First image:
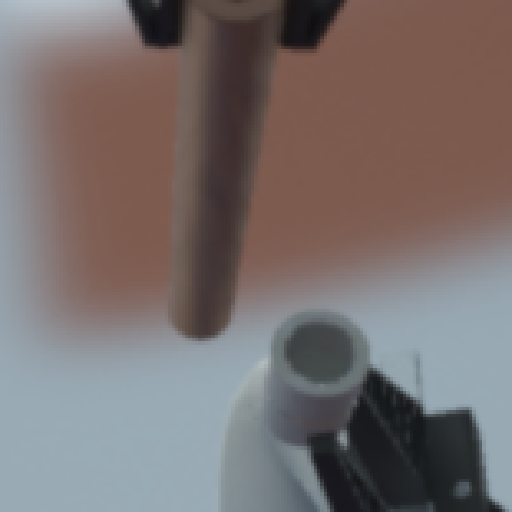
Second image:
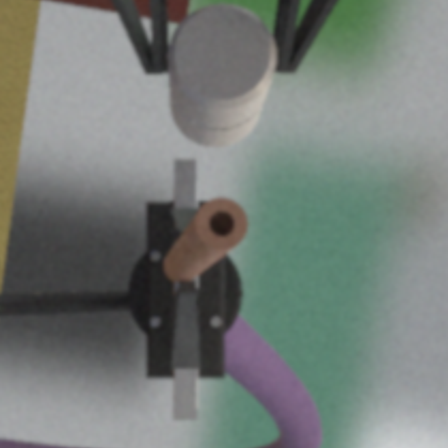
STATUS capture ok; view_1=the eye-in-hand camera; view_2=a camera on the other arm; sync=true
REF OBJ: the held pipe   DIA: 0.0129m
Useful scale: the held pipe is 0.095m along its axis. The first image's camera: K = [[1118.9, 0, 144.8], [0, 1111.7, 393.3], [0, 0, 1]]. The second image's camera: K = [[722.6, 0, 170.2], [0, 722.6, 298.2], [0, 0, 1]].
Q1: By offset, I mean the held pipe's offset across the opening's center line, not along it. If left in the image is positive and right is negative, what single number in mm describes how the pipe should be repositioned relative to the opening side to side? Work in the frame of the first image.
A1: -25.7 mm
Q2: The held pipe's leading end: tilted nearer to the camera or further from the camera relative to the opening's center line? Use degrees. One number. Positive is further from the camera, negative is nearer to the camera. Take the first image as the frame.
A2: +6
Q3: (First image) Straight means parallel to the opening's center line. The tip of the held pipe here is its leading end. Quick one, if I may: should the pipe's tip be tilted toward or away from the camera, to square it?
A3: Toward
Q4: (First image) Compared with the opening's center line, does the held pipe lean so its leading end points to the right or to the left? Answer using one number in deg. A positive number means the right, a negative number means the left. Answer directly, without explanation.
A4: -1
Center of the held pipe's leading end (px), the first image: (200,311)
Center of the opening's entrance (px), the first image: (320,351)
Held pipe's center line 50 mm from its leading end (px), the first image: (214,178)
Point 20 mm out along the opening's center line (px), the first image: (334,301)
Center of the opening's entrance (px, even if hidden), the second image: (215,102)
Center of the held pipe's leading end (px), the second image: (221,223)
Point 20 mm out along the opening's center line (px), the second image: (211,129)
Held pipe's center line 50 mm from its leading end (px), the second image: (196,250)
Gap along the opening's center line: 12.1 mm
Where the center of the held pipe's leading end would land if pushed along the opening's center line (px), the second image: (225,214)
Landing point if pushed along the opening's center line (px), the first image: (197,341)
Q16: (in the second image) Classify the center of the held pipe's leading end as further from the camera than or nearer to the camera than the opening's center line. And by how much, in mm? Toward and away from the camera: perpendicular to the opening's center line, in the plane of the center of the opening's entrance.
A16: Nearer, 24.7 mm
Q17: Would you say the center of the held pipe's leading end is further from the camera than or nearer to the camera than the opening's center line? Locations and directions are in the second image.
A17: Nearer
